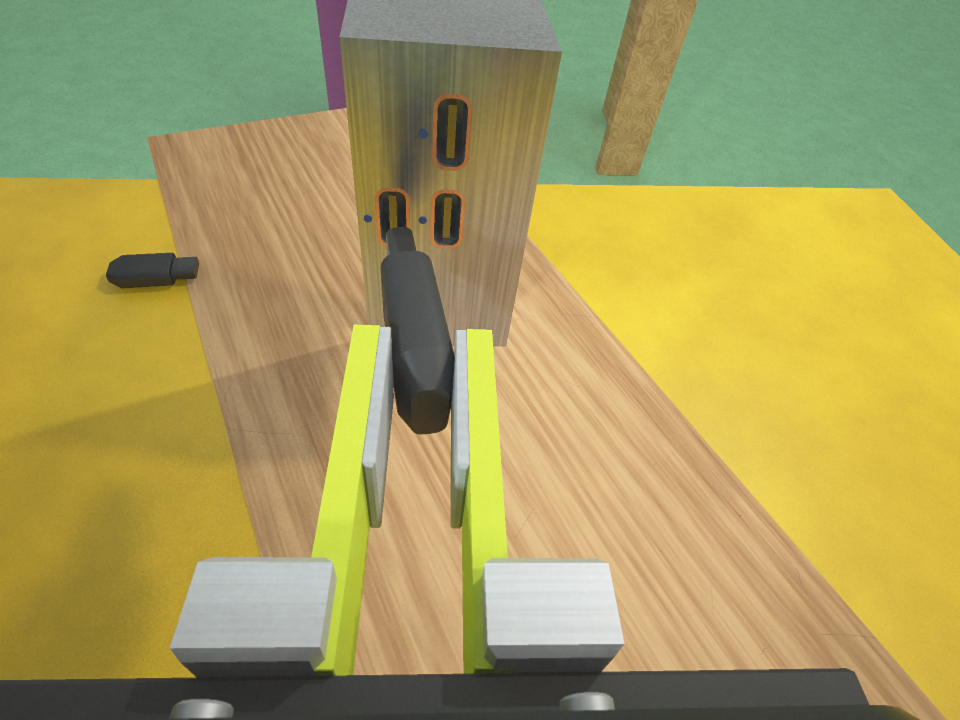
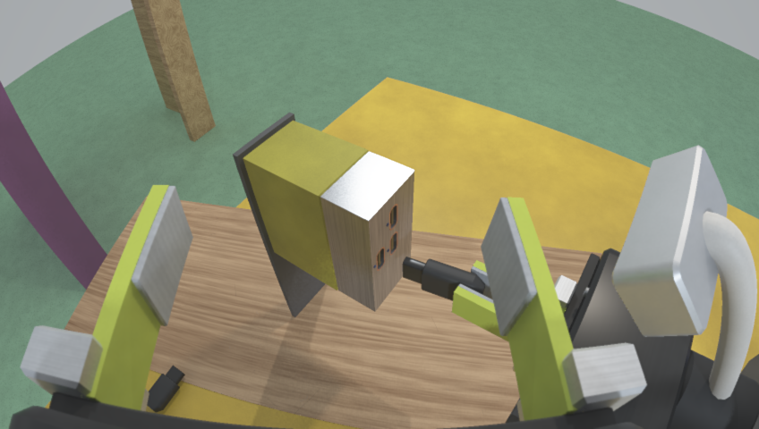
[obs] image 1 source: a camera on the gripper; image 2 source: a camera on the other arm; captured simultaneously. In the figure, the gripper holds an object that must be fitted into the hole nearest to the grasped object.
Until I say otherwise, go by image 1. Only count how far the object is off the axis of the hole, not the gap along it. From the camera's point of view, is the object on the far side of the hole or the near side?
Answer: The near side
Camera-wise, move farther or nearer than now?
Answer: Farther
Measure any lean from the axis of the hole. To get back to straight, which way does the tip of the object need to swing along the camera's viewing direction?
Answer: Toward the camera
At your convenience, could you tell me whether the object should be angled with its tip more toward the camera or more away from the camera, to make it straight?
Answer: Toward
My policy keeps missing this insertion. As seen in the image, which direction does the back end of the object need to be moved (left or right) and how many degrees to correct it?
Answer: Left, 8 degrees
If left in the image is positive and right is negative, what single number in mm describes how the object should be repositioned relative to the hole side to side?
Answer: +2 mm
